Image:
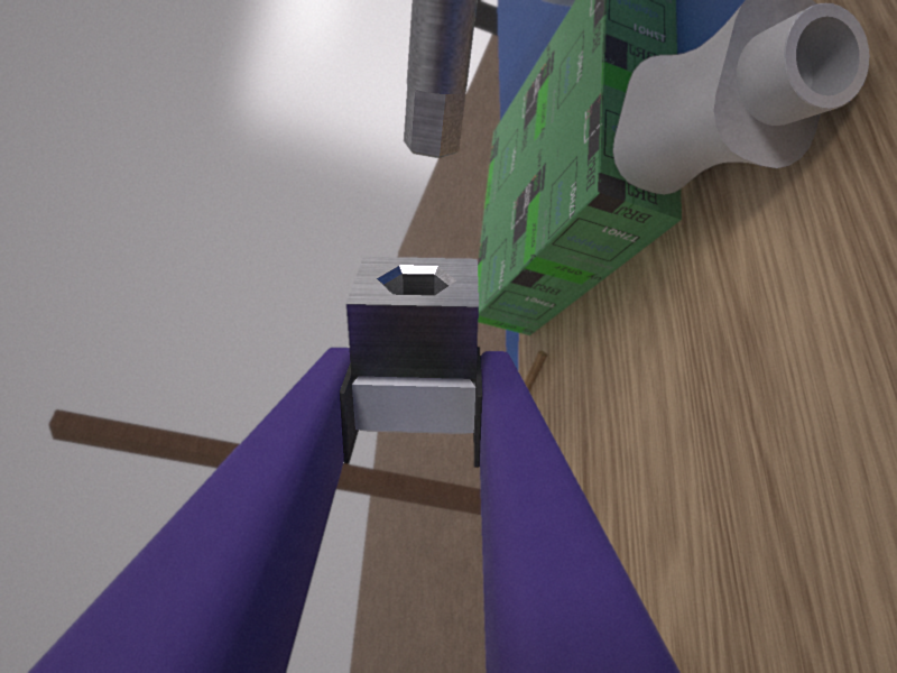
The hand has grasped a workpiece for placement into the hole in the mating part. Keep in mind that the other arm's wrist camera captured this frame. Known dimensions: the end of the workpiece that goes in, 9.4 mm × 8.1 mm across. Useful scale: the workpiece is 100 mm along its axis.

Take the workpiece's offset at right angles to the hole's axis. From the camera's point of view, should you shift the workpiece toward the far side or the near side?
The near side

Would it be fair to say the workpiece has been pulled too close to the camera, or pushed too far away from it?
pushed

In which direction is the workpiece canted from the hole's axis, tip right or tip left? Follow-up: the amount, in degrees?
Left, 5°

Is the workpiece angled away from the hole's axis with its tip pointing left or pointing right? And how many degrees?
Left, 5°

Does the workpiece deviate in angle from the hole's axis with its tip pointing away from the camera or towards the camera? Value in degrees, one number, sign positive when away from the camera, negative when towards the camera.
5

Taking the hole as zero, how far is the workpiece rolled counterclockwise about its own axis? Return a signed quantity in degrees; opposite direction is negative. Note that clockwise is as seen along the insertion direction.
-11

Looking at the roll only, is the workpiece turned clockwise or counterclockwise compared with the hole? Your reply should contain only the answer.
Clockwise

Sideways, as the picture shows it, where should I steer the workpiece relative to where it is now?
Further left

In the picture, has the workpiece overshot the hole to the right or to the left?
It has overshot to the right.
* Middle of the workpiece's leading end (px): (430, 149)
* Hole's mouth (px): (416, 279)
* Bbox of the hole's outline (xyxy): [385, 267, 447, 292]
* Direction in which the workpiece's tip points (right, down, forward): [-0.10, 0.82, 0.57]
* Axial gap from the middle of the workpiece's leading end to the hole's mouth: 15.8 mm
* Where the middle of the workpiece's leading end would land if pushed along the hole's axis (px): (430, 241)
